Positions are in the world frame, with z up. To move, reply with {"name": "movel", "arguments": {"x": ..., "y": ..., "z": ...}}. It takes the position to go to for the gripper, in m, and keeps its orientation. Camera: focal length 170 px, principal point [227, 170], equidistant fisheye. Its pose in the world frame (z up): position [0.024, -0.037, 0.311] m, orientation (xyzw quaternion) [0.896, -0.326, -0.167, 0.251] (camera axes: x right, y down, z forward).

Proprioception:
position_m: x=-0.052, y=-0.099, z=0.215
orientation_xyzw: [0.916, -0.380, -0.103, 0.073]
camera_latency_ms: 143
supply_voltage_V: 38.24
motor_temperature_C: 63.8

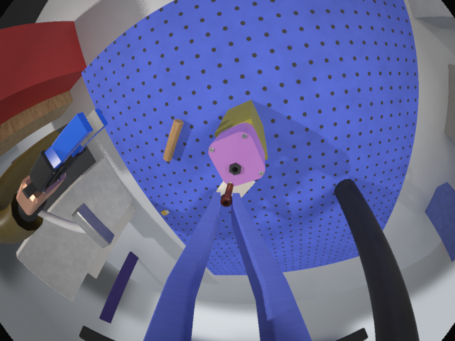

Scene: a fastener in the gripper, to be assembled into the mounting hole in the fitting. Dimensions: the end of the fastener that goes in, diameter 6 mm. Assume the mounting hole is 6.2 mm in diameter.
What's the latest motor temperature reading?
63.8 C
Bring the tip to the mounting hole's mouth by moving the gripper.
{"name": "movel", "arguments": {"x": -0.051, "y": -0.100, "z": 0.190}}
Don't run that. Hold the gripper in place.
{"name": "movel", "arguments": {"x": -0.052, "y": -0.099, "z": 0.215}}
